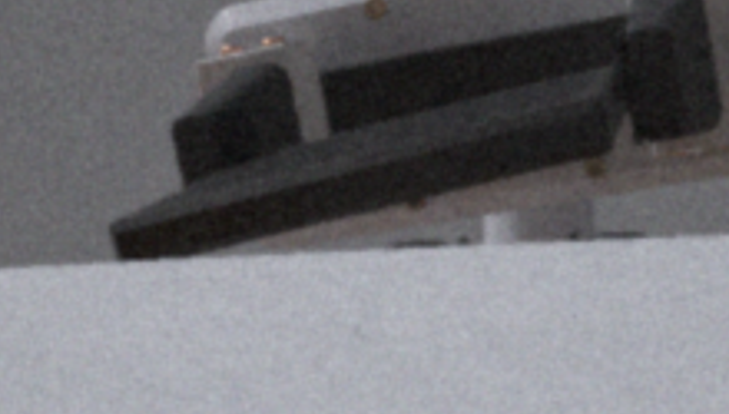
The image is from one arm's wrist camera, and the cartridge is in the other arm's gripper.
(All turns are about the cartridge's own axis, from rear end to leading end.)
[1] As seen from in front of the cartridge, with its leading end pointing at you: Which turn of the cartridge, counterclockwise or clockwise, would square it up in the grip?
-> clockwise
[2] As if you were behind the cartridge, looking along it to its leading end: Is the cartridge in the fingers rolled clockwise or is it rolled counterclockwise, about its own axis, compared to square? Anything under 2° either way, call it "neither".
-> clockwise
